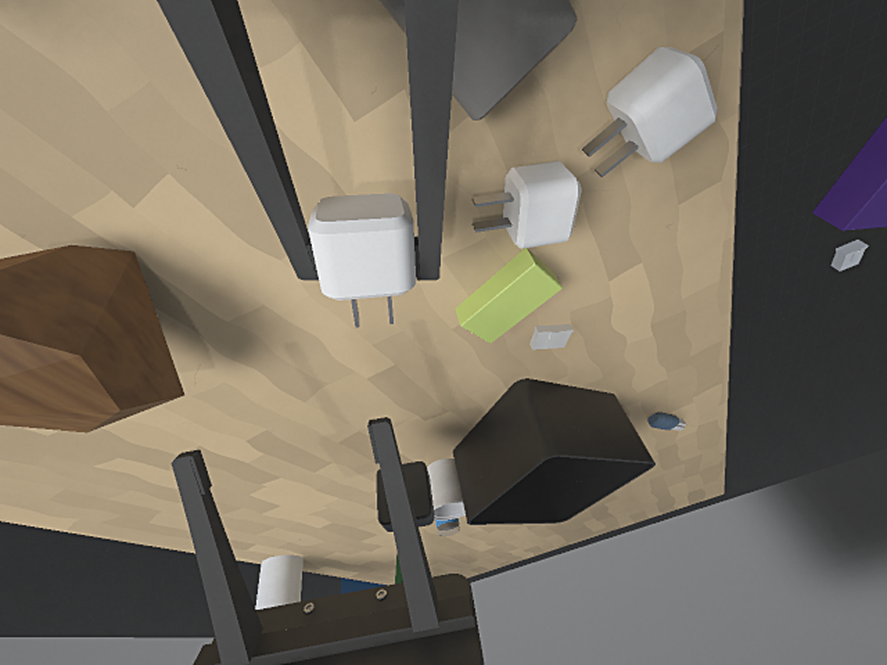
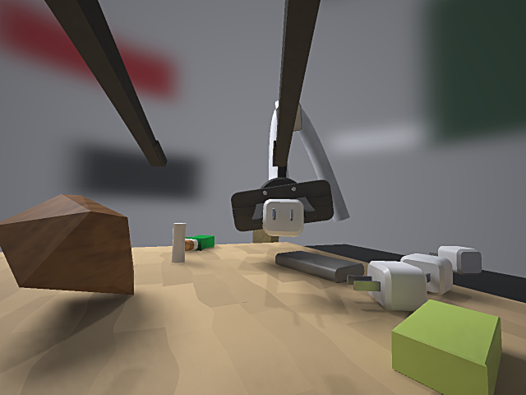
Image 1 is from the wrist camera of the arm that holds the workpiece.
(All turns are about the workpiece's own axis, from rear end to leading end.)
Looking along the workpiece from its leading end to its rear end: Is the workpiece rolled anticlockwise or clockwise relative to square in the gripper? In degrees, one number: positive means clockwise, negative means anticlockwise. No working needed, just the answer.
+10
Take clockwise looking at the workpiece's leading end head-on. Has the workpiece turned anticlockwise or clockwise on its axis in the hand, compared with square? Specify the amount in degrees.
clockwise, 10 deg
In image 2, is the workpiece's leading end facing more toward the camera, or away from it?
toward
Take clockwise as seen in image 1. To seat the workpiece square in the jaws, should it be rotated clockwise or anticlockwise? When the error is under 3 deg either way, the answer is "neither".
clockwise
